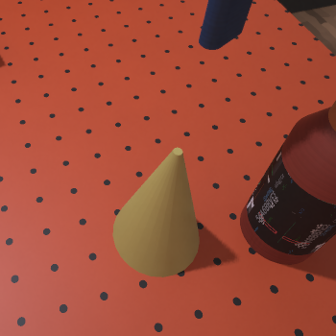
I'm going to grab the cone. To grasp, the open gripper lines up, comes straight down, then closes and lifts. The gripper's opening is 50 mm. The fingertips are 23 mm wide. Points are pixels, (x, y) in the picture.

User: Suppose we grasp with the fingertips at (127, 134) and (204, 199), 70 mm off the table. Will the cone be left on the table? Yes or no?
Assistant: No
